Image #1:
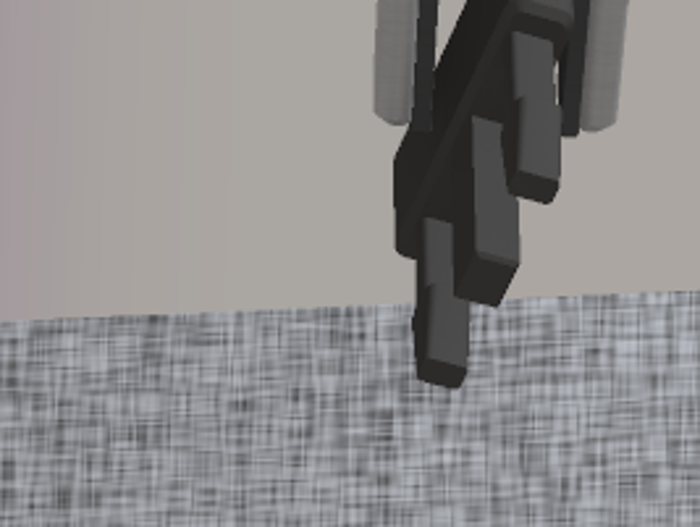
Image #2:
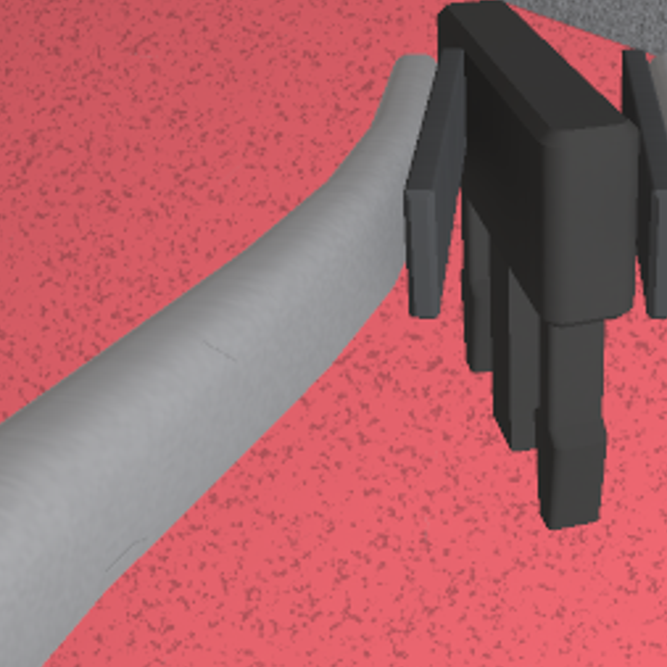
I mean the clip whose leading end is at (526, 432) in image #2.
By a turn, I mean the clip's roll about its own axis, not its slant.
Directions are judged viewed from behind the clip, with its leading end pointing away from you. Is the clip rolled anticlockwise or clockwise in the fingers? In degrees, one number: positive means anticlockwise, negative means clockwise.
+17
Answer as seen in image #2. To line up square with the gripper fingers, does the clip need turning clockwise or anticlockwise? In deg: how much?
17° clockwise
